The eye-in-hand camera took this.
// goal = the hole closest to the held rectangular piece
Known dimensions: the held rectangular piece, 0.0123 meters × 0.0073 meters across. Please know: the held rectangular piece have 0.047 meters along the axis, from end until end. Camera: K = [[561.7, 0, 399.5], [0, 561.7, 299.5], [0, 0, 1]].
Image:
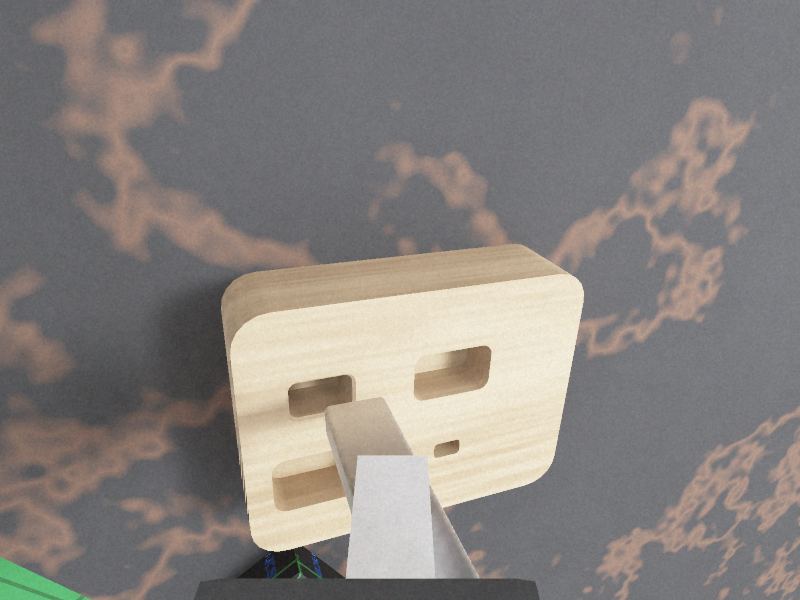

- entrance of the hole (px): (321, 397)
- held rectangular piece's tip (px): (356, 417)
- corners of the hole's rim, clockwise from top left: (288, 386), (352, 375), (353, 408), (290, 420)
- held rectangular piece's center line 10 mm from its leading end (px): (367, 445)
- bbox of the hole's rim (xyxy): [288, 375, 353, 420]
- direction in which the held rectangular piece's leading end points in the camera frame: [-0.29, -0.33, 0.90]
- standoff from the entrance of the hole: 8 mm
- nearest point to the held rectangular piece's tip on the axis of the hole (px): (331, 421)
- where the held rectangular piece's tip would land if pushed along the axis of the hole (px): (344, 394)
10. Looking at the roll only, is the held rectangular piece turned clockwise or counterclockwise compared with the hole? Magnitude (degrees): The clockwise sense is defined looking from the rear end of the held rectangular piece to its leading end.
counterclockwise, 2°
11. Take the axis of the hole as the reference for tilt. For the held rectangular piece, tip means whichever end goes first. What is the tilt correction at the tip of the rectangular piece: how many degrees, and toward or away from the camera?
6° toward the camera
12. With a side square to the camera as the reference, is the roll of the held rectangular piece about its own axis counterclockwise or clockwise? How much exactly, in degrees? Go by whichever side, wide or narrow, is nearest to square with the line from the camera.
clockwise, 16°
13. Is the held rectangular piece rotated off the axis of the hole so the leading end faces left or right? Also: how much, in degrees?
right, 2°
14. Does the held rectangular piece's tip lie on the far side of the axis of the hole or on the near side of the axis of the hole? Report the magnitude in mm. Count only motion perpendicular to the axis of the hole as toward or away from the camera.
far side, 2 mm
